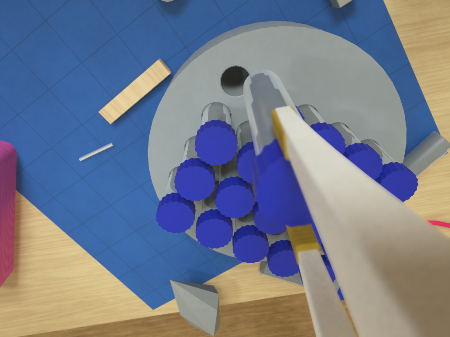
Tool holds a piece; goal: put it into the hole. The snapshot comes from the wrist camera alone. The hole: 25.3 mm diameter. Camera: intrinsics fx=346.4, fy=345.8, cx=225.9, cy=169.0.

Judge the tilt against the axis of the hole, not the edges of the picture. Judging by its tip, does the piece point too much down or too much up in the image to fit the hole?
up
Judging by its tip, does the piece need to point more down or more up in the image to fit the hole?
down
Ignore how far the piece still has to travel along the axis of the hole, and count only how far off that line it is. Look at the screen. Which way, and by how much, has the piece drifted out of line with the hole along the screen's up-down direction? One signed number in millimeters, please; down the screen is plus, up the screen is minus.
-13.1 mm
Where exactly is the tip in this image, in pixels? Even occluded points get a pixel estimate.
[262, 88]
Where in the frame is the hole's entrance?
[235, 81]
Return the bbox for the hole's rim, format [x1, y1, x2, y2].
[220, 66, 250, 96]
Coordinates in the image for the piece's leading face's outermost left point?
[244, 88]
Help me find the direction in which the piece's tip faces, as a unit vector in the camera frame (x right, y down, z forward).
[-0.02, -0.50, 0.87]
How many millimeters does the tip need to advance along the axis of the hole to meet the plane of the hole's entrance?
Hard to tell from nearly end-on: probably 54 to 85 mm. A side view would help.
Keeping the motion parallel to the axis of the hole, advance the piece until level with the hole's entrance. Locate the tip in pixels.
[251, 65]
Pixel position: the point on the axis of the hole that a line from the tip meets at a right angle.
[241, 108]
